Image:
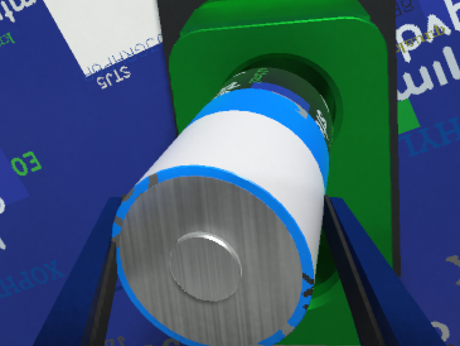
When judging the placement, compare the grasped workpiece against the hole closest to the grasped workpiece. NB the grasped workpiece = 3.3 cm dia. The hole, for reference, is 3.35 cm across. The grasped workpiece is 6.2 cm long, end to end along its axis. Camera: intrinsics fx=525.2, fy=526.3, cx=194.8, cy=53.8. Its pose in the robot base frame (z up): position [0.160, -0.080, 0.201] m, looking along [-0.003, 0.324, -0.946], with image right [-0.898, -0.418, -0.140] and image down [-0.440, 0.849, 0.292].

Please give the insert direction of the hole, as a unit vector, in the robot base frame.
[0.00, 0.00, -1.00]
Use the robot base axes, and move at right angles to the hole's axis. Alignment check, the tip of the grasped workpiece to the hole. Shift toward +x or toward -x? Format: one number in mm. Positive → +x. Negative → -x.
-4.0
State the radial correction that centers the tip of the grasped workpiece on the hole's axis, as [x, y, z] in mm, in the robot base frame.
[-4.0, 1.8, 0.0]
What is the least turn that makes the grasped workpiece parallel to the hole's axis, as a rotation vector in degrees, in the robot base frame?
[0, -10, 0]
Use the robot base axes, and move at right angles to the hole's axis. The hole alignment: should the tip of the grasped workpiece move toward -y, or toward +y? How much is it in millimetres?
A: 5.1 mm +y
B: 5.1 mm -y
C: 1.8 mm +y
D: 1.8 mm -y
C
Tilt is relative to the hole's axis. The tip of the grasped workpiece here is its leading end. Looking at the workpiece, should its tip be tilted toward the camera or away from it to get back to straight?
toward
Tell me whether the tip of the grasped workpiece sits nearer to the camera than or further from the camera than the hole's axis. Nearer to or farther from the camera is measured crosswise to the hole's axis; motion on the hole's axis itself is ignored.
Nearer
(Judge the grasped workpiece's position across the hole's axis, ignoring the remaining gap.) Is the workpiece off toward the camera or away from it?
toward
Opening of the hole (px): [278, 113]
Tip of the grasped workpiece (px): [269, 127]
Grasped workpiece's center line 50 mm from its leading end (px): [223, 227]
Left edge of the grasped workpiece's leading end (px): [209, 123]
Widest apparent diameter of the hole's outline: 114 px
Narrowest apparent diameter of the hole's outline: 104 px
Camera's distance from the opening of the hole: 15.9 cm
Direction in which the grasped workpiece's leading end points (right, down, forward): [0.29, -0.22, 0.93]
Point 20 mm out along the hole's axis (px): [279, 143]
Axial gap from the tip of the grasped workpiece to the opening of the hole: 17.8 mm
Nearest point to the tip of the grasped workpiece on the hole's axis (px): [279, 139]
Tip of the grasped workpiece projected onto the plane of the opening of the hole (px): [269, 102]
